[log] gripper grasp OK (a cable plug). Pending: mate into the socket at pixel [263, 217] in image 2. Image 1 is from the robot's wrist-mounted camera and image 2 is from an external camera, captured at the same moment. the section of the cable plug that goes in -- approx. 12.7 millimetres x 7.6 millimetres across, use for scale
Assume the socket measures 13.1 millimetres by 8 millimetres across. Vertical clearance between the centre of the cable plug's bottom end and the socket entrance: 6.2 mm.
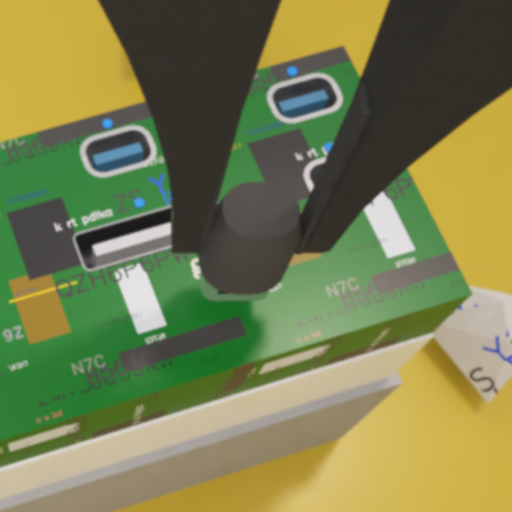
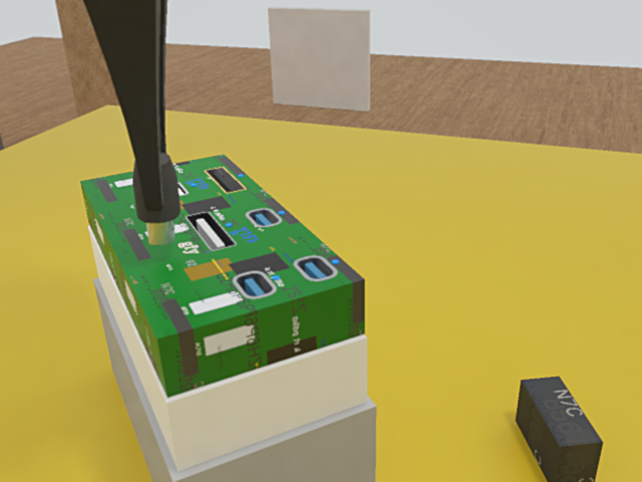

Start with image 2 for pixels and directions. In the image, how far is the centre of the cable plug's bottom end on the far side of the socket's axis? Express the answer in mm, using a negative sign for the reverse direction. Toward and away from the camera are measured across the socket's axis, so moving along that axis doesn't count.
-19.3
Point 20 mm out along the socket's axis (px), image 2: [259, 163]
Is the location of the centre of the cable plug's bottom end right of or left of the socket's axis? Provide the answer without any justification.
Left
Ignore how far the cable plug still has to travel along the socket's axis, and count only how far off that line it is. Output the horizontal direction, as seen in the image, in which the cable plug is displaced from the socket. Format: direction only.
left
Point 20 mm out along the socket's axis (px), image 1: [124, 87]
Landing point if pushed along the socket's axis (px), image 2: [165, 254]
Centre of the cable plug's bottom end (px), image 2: [162, 236]
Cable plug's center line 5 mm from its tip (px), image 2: [160, 222]
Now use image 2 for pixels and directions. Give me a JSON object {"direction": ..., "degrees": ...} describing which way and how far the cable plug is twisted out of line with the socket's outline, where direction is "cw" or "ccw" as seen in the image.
{"direction": "cw", "degrees": 18.4}
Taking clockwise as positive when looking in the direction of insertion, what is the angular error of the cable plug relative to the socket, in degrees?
18.4°
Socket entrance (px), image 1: [118, 151]
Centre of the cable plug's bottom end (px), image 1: [234, 282]
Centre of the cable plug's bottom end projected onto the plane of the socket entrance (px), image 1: [228, 297]
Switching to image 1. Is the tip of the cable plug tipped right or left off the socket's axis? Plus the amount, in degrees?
1.1° right
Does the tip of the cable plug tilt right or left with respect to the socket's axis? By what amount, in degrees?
1.1° right
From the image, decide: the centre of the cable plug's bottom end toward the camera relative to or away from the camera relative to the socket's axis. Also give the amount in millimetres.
27.0 mm toward
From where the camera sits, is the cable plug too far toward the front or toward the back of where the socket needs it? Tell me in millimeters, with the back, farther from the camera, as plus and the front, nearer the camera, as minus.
-27.0 mm
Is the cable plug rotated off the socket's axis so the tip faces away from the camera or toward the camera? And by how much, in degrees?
0.9° toward
